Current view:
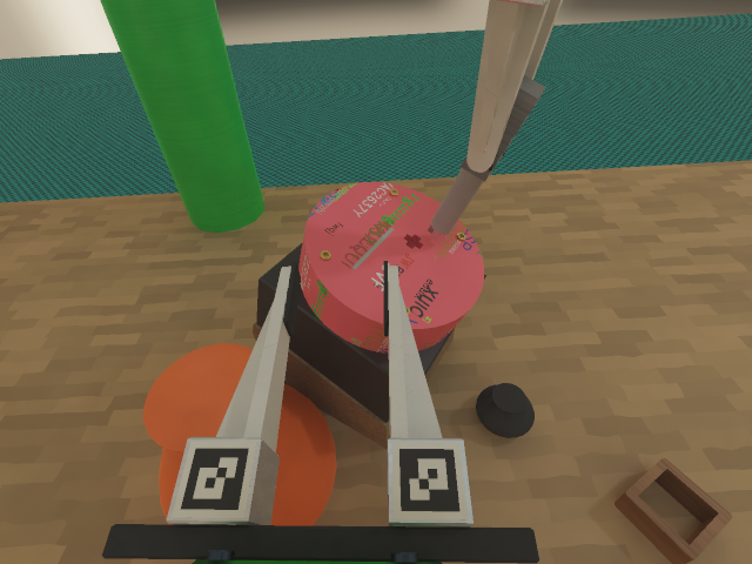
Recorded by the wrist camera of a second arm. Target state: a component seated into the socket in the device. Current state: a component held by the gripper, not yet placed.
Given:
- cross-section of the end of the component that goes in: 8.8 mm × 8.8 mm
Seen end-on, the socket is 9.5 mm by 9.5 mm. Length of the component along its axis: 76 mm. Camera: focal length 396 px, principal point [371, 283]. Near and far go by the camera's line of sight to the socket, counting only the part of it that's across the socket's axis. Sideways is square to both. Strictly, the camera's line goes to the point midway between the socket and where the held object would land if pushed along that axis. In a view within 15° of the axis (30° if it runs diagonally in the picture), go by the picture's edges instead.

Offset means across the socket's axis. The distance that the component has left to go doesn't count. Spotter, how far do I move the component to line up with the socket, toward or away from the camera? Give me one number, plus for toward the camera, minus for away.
+6.6 mm

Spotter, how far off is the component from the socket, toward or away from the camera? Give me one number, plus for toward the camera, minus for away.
-6.6 mm

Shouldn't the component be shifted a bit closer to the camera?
Yes

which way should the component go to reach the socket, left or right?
left
